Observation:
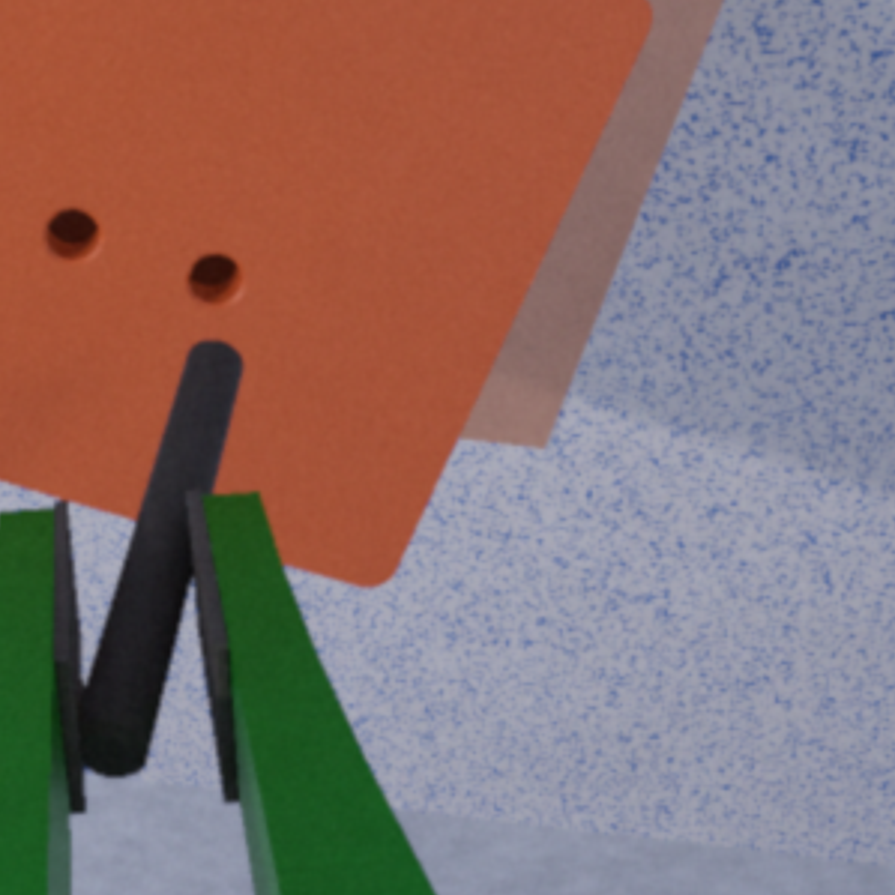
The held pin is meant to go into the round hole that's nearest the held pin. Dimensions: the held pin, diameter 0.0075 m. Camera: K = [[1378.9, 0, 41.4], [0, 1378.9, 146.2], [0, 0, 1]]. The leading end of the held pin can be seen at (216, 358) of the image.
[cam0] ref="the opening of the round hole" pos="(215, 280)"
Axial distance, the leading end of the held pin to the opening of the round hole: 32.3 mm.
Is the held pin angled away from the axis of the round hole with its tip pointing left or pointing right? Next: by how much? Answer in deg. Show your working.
Tip at (216, 358)
50 mm back along its center line: (133, 658)
If it were straight, that would be at (273, 592)
The difference has a component of 156.0 px left
At about 10.35 px/mm, that's 156.0 / 10.35 = 15.1 mm
Its rear end leans asin(15.1 / 50) = 18° that way, so its tip points right
So: right, 18°
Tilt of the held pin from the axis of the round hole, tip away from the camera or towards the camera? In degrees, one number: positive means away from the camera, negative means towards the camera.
-7
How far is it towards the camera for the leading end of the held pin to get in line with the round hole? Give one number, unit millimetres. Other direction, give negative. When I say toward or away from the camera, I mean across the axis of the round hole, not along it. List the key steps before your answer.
Tip at (216, 358), round hole at (215, 280)
Gap along the axis ≈ 32.3 mm
Pushed straight in, it lands at (193, 264)
Its miss has a component of 21.2 px towards the camera
Scale that way ≈ 6.1 px/mm
Offset = 21.2 / 6.1 = 3.5 mm
So: -3.5
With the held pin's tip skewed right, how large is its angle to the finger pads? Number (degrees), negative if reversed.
16
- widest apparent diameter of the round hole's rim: 54 px
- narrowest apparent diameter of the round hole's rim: 49 px
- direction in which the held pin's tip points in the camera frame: [0.27, -0.46, 0.85]
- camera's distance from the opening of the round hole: 21.2 cm
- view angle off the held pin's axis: 38°
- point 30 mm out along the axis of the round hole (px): (240, 369)
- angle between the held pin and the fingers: 19°
